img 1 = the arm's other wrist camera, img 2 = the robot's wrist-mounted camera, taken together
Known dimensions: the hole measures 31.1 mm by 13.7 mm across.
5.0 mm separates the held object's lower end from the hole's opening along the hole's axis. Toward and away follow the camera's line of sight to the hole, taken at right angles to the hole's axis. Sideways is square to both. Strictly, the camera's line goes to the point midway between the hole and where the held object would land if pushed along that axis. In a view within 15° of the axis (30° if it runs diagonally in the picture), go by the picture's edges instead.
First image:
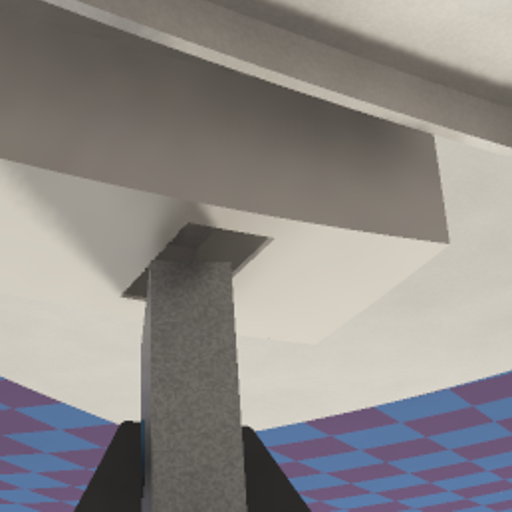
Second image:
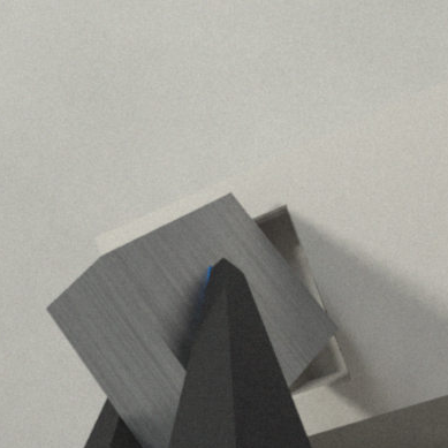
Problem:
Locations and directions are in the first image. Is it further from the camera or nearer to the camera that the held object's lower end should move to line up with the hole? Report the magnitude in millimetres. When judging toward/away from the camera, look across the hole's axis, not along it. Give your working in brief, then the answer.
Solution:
The first image: leading end at (183, 308), hole at (192, 270)
The second image: leading end at (259, 279), hole at (284, 302)
Let g be the gap along the axis, d the offset away from the first image's camera, and s the offset to the right in the first image
s ≈ -1.4 mm
In the first image it looks 6.6 mm out along the axis: 0.91 g + 0.42 d = 6.6
In the second image it looks -5.3 mm across the axis (down is positive): -0.95 d + 0.31 s = -5.3
Solving: g = 4.9 mm, d = 5.1 mm
=> nearer, 5.1 mm
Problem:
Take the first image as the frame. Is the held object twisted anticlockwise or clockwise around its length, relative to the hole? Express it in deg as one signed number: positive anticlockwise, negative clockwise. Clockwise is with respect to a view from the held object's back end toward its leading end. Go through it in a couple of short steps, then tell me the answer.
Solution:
Across its leading end, its midline runs from (145, 307) to (220, 308)
Matched to the hole, that would run from (147, 302) to (217, 314)
So it's rolled about 17° anticlockwise
=> 17
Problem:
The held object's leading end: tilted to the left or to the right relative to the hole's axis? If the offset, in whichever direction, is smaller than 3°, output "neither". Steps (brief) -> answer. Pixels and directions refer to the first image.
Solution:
Leading end at (183, 308)
30 mm back along its center line: (187, 470)
If it were straight, that would be at (178, 477)
The difference has a component of 8.6 px to the right
At about 6.64 px/mm, that's 8.6 / 6.64 = 1.3 mm
Its back end leans asin(1.3 / 30) = 2° that way, so its leading end points to the left
=> neither
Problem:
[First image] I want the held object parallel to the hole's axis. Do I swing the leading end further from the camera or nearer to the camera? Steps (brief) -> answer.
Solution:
Leading end at (183, 308)
30 mm back along its center line: (187, 470)
If it were straight, that would be at (178, 477)
The difference has a component of 5.8 px nearer to the camera
At about 1.44 px/mm, that's 5.8 / 1.44 = 4.0 mm
Its back end leans asin(4.0 / 30) = 8° that way, so its leading end points further from the camera
=> nearer
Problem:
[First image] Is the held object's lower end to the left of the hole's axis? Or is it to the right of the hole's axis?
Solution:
left
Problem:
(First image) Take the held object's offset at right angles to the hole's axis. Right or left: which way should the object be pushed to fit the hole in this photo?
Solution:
It should be pushed to the right.
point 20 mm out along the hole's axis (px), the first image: (190, 381)
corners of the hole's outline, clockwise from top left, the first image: (188, 224), (270, 238), (195, 308), (122, 296)
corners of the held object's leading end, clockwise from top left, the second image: (185, 234), (231, 192), (339, 329), (288, 369)
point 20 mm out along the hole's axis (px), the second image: (232, 325)
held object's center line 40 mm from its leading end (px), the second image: (146, 366)
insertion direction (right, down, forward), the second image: [0.45, 0.09, 0.89]
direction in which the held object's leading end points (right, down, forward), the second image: [0.39, -0.04, 0.92]
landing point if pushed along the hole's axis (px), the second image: (271, 275)
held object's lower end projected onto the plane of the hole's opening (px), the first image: (183, 282)
